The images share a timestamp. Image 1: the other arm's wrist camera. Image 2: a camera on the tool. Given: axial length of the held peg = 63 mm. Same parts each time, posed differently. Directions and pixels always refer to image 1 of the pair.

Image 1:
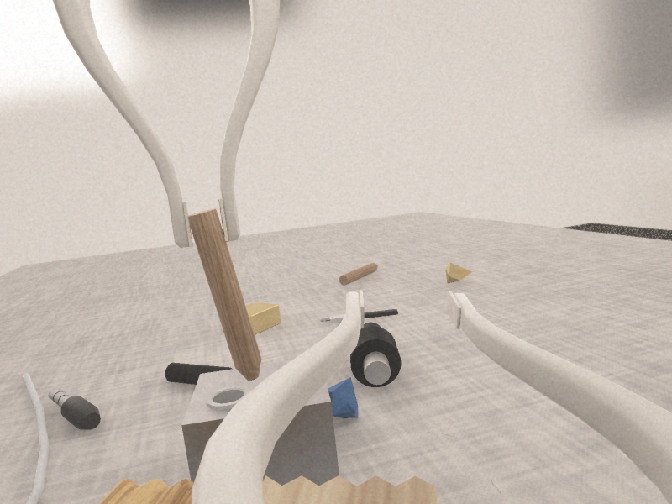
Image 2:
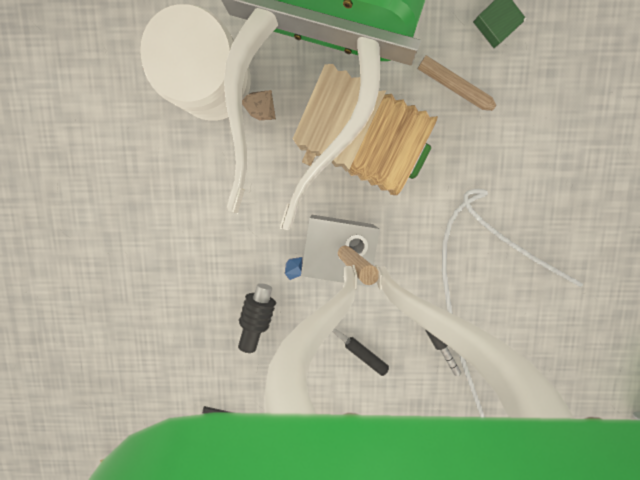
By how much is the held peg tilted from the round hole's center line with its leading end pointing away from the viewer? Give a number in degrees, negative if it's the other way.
0
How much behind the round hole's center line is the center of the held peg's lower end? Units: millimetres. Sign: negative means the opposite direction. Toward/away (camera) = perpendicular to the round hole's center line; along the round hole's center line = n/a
3.2
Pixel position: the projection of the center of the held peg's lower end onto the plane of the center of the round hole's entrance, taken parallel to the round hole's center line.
(254, 386)
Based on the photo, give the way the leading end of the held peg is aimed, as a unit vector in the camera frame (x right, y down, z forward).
[0.24, 0.95, 0.21]

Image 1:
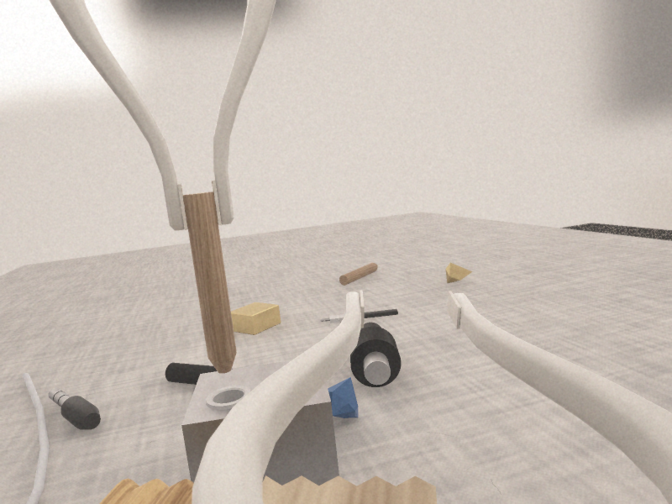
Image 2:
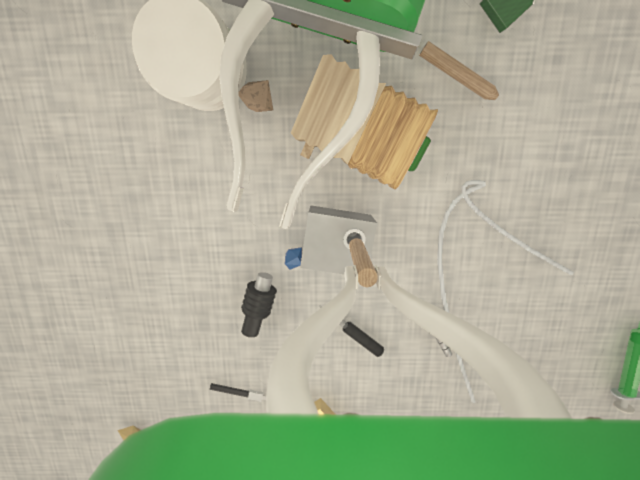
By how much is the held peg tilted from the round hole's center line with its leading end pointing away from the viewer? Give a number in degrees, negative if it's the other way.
0
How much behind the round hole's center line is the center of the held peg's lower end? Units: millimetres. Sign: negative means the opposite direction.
0.0
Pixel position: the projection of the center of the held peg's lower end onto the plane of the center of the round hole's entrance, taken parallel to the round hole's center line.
(228, 395)
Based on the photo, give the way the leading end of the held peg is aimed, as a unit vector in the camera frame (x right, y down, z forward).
[0.10, 0.98, 0.17]
